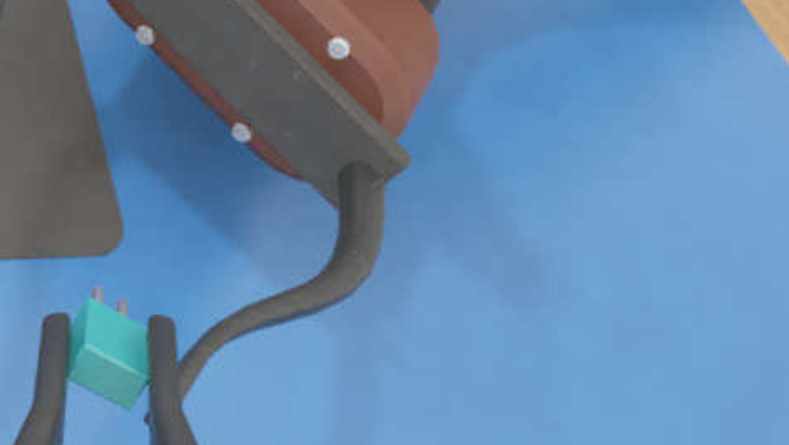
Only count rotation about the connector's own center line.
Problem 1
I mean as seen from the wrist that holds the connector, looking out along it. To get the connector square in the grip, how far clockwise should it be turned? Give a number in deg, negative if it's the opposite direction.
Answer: -29
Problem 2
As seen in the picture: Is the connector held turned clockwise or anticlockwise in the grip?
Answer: clockwise
